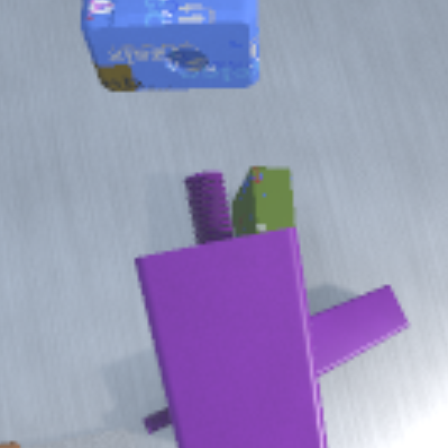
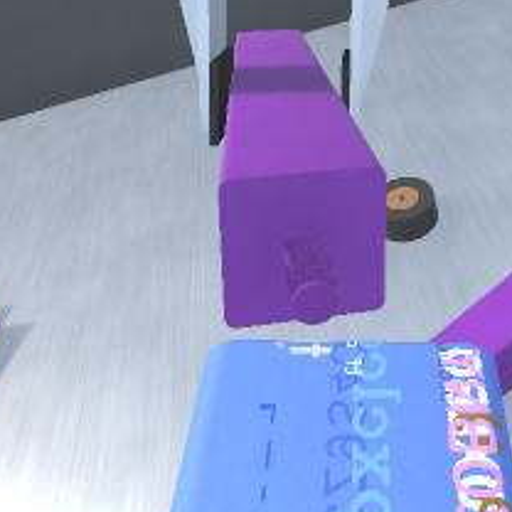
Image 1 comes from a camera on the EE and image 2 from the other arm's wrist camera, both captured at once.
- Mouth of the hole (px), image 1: (186, 61)
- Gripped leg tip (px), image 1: (203, 176)
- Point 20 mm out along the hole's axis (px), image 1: (183, 150)
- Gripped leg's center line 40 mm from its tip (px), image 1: (241, 381)
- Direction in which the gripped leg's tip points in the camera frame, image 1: [-0.18, -0.98, 0.05]
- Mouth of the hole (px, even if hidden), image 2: (330, 414)
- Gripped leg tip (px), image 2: (315, 304)
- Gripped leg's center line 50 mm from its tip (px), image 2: (288, 159)
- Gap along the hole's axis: 22.3 mm
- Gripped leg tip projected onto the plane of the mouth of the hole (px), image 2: (305, 447)
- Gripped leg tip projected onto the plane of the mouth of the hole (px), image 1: (204, 78)

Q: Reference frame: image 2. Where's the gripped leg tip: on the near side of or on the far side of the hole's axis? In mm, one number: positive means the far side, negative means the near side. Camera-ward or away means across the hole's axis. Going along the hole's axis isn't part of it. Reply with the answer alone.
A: 6.7

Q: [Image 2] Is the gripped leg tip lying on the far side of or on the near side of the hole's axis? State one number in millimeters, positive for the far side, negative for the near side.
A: 6.7

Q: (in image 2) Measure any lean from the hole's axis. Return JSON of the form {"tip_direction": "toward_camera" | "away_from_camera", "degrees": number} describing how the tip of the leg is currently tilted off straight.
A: {"tip_direction": "toward_camera", "degrees": 12}

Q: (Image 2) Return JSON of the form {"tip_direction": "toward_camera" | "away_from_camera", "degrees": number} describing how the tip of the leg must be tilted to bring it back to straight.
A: {"tip_direction": "away_from_camera", "degrees": 12}

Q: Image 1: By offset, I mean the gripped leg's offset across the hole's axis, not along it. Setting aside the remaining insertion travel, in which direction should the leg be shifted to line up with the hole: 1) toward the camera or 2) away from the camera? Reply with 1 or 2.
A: 1
